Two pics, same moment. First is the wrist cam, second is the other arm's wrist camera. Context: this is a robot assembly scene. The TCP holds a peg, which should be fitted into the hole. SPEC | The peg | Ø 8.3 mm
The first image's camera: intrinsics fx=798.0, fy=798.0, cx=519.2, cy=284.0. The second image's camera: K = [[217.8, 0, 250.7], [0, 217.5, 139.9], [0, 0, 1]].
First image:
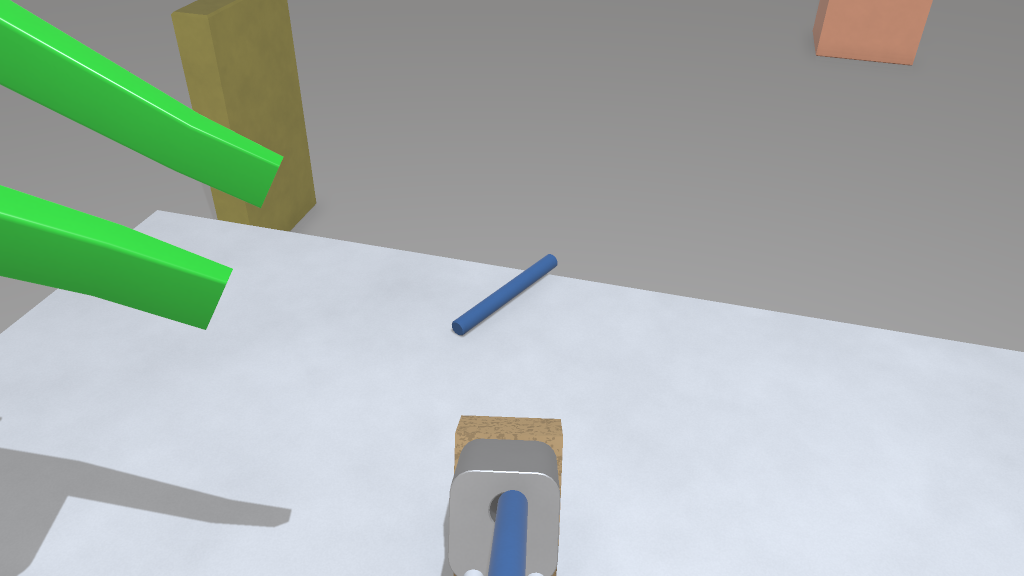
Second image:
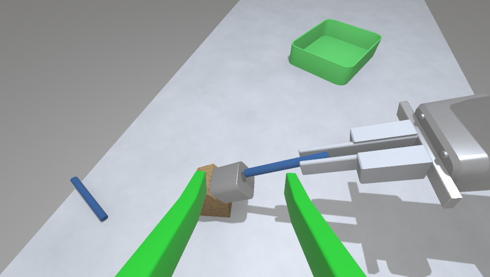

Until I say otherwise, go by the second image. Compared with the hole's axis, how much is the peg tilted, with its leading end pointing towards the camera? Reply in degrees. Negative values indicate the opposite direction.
1

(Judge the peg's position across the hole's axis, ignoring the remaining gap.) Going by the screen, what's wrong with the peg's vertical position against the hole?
It's high

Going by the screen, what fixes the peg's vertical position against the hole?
Bring it lower

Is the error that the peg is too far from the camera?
No
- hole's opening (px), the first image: (507, 510)
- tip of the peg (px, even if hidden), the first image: (512, 503)
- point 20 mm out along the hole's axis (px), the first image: (505, 540)
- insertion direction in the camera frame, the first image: [0.02, -0.09, 1.00]
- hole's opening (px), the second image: (244, 176)
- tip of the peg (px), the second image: (245, 173)
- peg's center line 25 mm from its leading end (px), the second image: (269, 168)
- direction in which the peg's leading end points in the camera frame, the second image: [-0.88, 0.24, 0.41]
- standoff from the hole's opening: 3.6 mm
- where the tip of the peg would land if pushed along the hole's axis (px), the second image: (242, 174)
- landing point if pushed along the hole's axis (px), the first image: (513, 499)

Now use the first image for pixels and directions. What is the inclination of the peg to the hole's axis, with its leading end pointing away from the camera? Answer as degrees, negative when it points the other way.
-1
